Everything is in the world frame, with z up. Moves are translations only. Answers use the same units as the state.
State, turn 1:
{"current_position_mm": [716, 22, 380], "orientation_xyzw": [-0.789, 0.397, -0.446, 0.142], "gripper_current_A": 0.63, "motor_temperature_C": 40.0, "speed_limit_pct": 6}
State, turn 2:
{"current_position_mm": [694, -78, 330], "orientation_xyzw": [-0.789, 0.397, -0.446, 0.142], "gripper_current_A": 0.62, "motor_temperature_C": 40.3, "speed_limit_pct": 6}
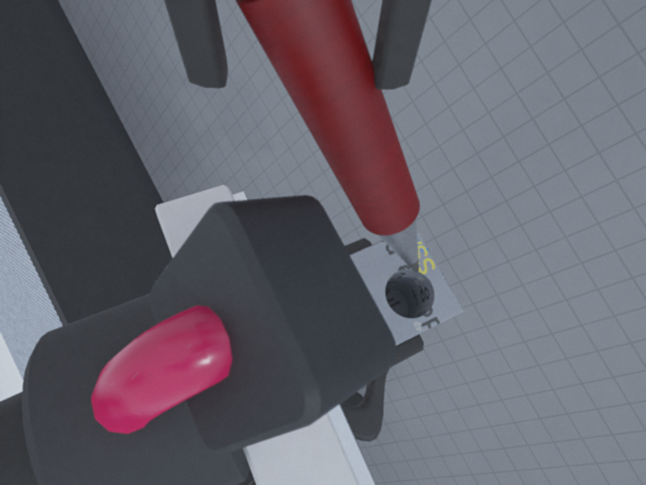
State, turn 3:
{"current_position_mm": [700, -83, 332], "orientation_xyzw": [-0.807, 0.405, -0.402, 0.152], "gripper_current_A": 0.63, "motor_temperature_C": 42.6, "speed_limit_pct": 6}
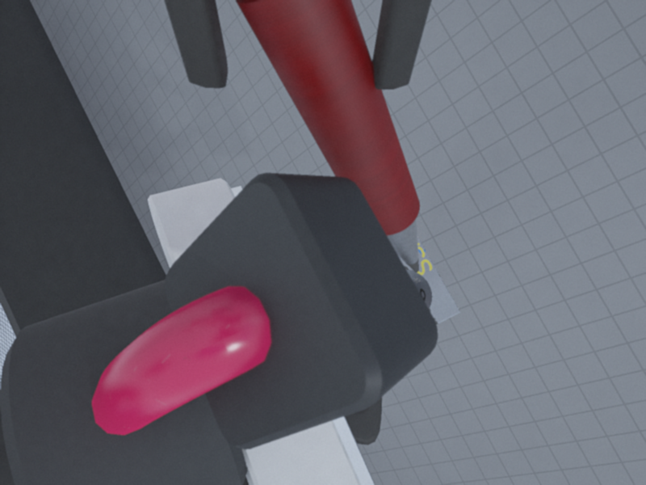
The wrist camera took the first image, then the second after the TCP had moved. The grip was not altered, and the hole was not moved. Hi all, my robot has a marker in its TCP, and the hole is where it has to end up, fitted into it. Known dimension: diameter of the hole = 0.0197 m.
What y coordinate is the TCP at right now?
-83
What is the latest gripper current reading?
0.63 A
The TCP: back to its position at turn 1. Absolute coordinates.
[716, 22, 380]
